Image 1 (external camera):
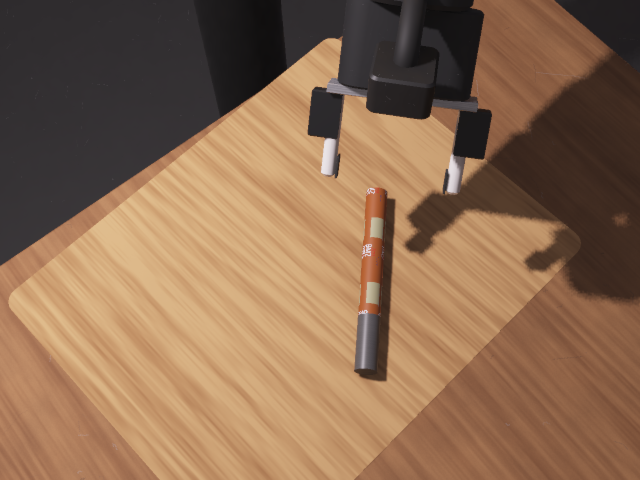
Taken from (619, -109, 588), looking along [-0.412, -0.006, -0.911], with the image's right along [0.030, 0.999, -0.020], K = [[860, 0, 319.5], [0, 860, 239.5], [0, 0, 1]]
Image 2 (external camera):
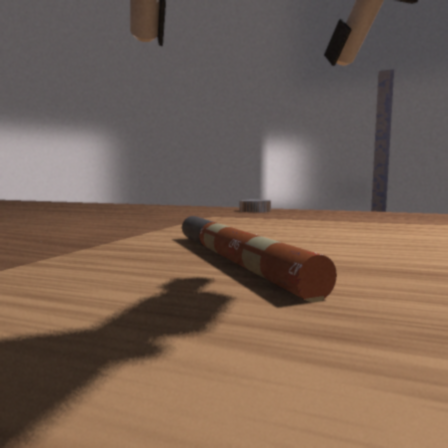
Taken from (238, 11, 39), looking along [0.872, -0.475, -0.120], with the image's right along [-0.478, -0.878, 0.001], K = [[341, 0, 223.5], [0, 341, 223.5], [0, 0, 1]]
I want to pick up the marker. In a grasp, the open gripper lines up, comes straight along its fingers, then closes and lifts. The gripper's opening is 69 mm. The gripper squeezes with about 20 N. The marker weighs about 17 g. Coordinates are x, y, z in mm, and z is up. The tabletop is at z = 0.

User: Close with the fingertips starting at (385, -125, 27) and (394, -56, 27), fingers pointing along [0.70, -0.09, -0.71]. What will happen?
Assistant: The fingers miss it, and close on air.
